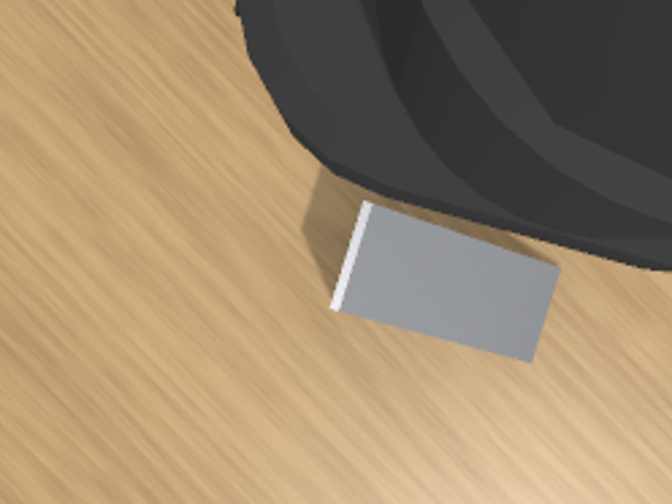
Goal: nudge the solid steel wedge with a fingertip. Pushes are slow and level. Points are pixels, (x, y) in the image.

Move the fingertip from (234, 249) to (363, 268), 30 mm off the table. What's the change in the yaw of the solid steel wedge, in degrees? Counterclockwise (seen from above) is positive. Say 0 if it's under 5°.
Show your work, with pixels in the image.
In the image, it goes mostly right.
The center of mass is at (420, 276).
The push's line passes through the center of mass.
Pushing right, through the center of mass, slides it with almost no turn.
Answer: 0
